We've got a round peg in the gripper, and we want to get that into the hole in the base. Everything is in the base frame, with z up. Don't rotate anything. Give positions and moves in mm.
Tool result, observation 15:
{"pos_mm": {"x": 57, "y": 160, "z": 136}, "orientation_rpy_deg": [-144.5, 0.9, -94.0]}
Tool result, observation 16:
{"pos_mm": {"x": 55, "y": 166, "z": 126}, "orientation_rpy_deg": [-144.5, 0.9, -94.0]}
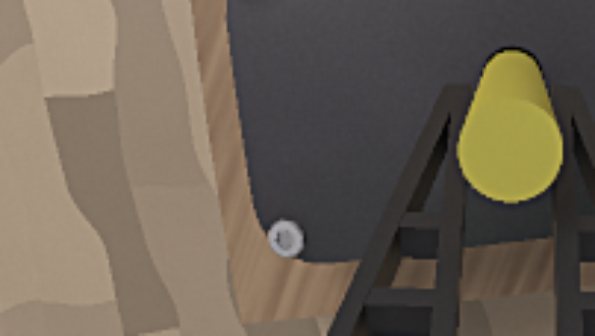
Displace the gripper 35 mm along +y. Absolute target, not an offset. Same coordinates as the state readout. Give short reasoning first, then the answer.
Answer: Now at {"x": 55, "y": 166, "z": 126}
Move by {"x": 0, "y": 35, "z": 0}
x: 55 + 0 = 55
y: 166 + 35 = 201
z: 126 + 0 = 126
Answer: {"x": 55, "y": 201, "z": 126}
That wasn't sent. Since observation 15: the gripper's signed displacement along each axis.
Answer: {"x": -2, "y": 6, "z": -10}
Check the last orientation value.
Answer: [-144.5, 0.9, -94.0]
